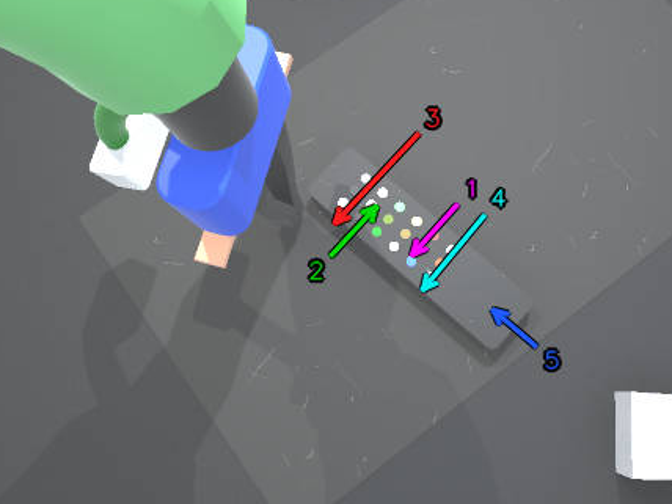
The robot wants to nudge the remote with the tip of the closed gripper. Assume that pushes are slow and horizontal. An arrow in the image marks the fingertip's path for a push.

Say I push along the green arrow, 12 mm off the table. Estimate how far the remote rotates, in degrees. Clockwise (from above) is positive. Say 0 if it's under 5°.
21
